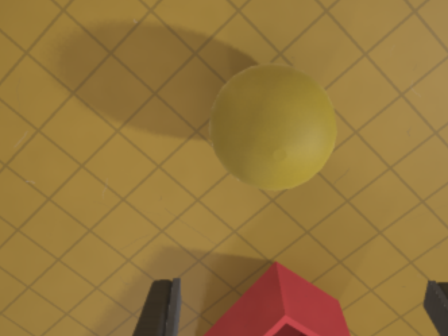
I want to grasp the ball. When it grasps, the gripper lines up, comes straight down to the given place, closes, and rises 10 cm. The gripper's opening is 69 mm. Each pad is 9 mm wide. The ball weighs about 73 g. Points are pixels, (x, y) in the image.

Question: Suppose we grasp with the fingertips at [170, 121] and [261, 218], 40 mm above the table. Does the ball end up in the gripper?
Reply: No.
